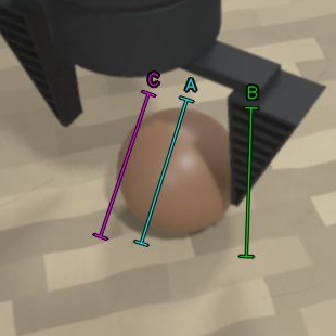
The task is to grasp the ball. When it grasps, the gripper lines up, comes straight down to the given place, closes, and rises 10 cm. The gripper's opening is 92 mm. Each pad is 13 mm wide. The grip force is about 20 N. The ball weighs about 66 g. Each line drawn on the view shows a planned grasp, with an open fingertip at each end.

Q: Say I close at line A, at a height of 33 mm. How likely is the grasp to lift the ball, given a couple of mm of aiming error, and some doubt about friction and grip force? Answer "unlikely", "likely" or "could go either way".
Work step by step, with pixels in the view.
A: Open fingertips: (141, 243) and (186, 99)
Way in: clear.
The fingers overlap it by 27 mm from their tips.
Width at the pads: 58 mm
Once gripped, the pads press on it about 10° from head-on.
Weight: about 66 g
Center of mass: (179, 170), 6 mm horizontally from the middle of where it's gripped
The pads can hold that.
Answer: likely
